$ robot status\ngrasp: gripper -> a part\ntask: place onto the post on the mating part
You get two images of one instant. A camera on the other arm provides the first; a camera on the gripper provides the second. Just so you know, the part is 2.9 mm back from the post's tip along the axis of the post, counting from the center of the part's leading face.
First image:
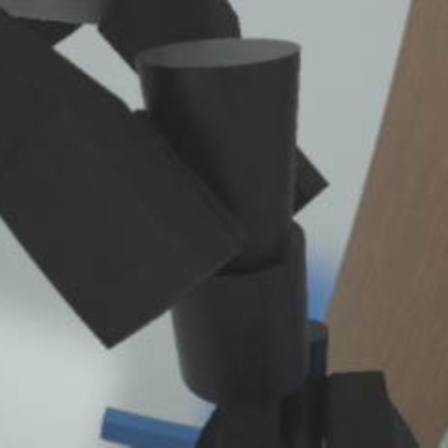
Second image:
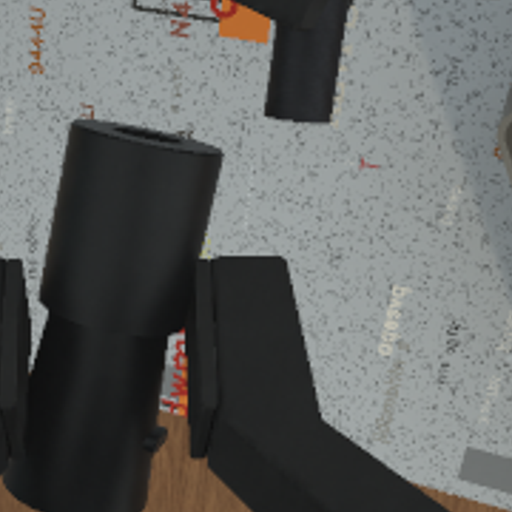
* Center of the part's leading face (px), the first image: [244, 366]
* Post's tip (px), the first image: [305, 329]
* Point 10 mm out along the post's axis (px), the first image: [306, 274]
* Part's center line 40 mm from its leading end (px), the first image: [219, 71]
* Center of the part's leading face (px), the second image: [148, 135]
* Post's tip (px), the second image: [296, 118]
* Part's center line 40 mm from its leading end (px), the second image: [78, 469]
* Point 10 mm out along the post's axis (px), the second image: [284, 208]
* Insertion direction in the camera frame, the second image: [0.09, -0.95, -0.30]
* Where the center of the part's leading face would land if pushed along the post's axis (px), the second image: [150, 108]
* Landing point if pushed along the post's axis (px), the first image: [245, 383]

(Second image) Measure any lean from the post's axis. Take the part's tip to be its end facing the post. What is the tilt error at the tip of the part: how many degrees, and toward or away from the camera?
2° away from the camera

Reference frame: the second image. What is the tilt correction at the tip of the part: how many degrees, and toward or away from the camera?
2° toward the camera

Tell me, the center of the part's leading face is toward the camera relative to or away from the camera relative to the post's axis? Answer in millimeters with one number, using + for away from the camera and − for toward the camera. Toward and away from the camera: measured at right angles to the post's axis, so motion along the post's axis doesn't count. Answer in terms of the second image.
-5

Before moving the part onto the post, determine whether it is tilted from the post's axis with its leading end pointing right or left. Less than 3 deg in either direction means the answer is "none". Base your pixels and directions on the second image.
Right

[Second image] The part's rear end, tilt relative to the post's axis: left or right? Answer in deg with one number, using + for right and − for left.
-6
